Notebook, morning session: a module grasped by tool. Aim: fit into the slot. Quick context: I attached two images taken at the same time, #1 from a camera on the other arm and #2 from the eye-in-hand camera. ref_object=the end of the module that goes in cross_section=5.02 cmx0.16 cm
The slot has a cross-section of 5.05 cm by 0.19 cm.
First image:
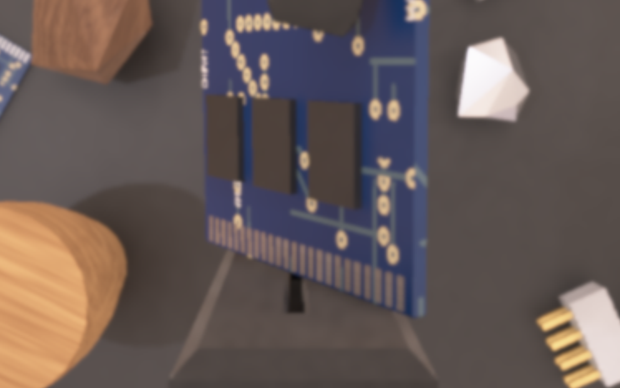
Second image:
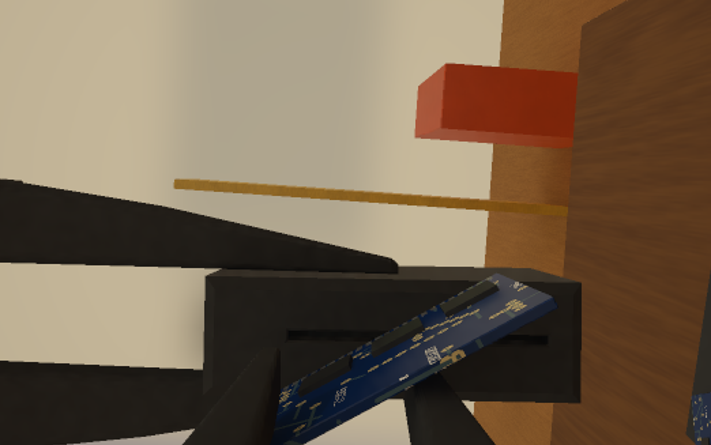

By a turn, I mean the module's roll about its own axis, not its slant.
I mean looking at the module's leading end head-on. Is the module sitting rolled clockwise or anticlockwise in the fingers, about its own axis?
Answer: Clockwise
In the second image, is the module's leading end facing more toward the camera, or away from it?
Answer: Away
